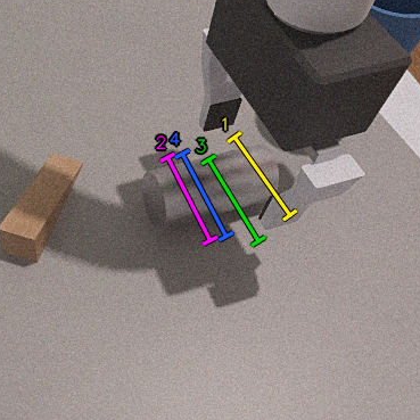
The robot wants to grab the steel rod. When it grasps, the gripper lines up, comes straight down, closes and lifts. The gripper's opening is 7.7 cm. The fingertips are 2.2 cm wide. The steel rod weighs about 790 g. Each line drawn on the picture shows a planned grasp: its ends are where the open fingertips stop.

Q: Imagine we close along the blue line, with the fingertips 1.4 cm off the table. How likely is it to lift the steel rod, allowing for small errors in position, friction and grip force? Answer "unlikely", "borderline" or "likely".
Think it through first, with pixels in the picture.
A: Open fingertips: (182, 153) and (226, 236)
Way in: clear.
The fingers overlap it by 2.6 cm from their tips.
Width at the pads: 4.0 cm
Once gripped, the pads press on it head-on.
Weight: about 790 g
Center of mass: (208, 186), 0.3 cm horizontally from the middle of where it's gripped
The pads can hold that.
Answer: likely
